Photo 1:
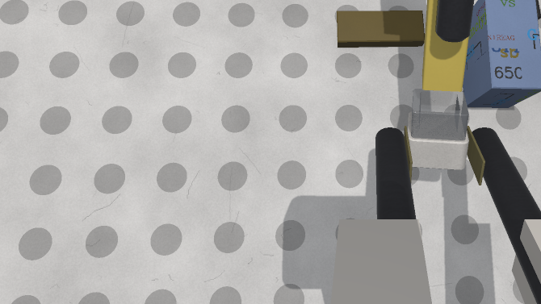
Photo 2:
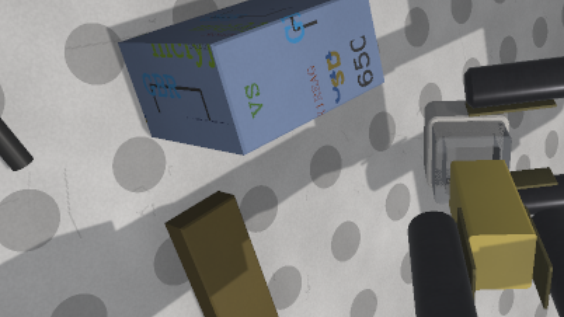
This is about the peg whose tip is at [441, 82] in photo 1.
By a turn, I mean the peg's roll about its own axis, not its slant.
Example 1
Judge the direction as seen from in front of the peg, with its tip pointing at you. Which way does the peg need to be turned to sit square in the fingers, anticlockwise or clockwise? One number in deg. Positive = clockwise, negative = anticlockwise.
0
